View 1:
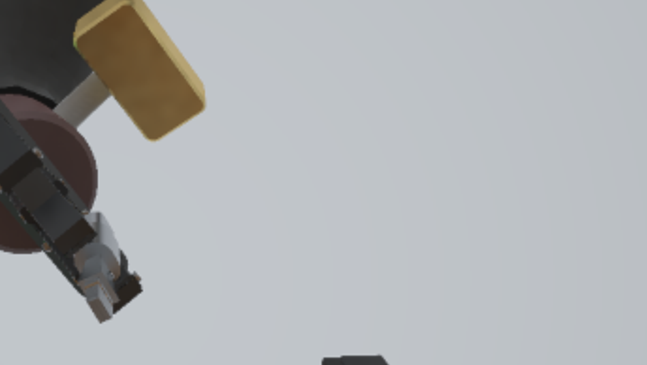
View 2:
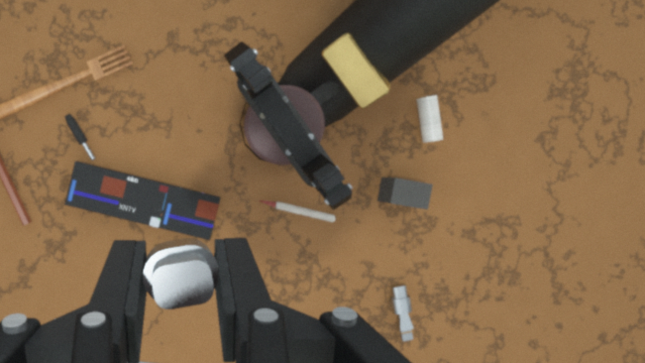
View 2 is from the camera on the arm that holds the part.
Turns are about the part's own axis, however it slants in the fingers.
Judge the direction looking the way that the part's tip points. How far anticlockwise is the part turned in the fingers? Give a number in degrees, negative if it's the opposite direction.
8
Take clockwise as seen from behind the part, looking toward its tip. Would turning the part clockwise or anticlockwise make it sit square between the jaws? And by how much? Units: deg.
8 degrees clockwise
